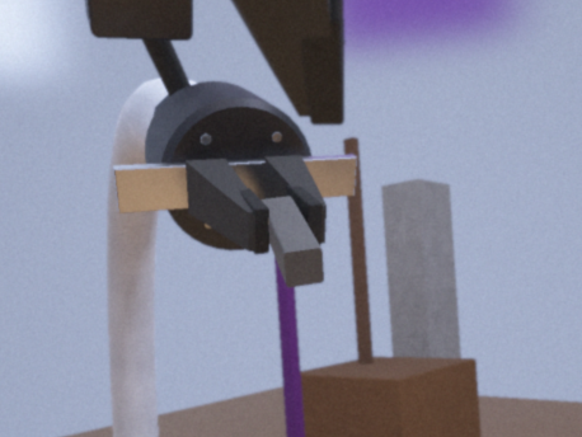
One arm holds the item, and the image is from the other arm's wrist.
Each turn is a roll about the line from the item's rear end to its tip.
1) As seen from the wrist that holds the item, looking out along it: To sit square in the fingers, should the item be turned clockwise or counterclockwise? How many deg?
5.6° counterclockwise

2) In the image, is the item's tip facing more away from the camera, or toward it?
toward
